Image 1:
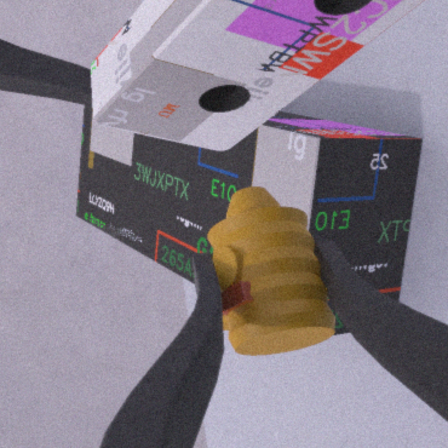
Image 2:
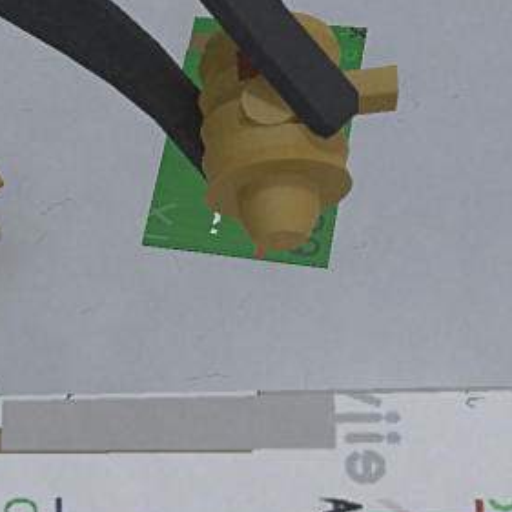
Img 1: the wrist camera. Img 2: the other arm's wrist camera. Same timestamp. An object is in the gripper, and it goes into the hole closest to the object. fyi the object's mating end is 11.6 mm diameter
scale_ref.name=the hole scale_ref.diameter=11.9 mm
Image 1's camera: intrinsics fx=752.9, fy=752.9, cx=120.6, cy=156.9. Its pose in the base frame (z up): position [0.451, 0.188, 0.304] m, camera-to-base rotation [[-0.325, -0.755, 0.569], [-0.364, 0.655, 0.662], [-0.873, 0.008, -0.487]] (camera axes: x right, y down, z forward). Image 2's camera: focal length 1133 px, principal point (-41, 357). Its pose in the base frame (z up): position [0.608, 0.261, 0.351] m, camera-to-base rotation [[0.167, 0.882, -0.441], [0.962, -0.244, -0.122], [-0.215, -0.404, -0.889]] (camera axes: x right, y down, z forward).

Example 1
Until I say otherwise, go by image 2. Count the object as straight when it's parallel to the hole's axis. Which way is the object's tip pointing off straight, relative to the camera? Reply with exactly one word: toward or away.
toward
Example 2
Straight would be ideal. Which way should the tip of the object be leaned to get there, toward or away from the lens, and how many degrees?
Away from the lens, 3.2°
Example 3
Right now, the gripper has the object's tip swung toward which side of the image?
Right
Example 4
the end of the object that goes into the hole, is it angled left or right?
right
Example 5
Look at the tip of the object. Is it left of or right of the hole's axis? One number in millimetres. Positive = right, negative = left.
-4.4
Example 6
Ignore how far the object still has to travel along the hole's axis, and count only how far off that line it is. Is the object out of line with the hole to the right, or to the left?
left
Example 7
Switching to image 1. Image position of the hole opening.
(224, 99)
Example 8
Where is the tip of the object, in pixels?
(249, 194)
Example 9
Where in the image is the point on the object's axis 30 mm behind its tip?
(282, 332)
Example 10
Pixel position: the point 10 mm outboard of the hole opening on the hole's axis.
(230, 136)
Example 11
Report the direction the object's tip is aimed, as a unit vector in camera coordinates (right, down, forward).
[-0.13, -0.87, 0.47]
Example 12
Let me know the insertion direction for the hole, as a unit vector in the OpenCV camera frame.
[-0.07, -0.88, 0.47]
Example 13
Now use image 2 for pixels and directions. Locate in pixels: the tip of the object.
(280, 241)
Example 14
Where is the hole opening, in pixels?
(318, 425)
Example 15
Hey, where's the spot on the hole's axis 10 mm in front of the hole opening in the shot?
(316, 355)
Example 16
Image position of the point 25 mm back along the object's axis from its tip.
(269, 88)
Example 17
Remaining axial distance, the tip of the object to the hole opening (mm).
26.9 mm
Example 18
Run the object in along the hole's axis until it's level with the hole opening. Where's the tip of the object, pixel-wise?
(285, 424)
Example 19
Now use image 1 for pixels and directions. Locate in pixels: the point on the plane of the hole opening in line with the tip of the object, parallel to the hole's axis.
(232, 88)
